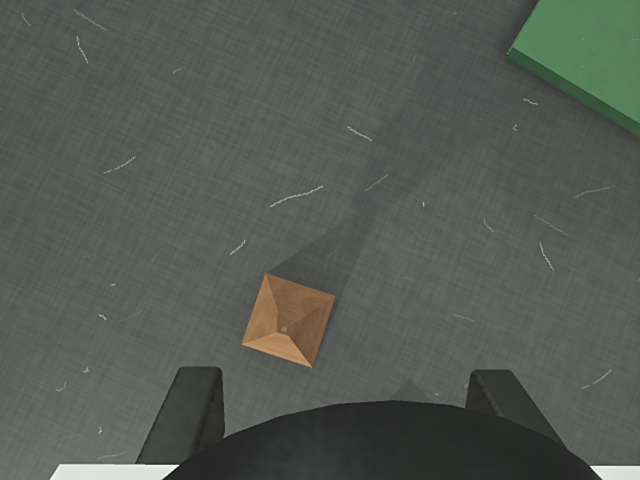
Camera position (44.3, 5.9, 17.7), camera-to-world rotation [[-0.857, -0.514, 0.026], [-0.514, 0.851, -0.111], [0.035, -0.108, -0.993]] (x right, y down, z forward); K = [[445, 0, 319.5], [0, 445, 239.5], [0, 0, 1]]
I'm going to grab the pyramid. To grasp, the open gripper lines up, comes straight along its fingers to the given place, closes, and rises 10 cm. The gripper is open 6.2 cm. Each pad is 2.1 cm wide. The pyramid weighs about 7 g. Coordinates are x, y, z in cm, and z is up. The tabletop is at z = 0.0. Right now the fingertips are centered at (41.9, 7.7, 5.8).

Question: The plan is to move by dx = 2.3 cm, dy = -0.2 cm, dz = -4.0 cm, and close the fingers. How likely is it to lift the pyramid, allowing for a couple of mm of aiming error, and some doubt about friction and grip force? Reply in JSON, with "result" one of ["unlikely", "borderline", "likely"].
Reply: {"result": "likely"}

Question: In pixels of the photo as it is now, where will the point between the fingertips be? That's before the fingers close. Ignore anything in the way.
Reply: (282, 331)
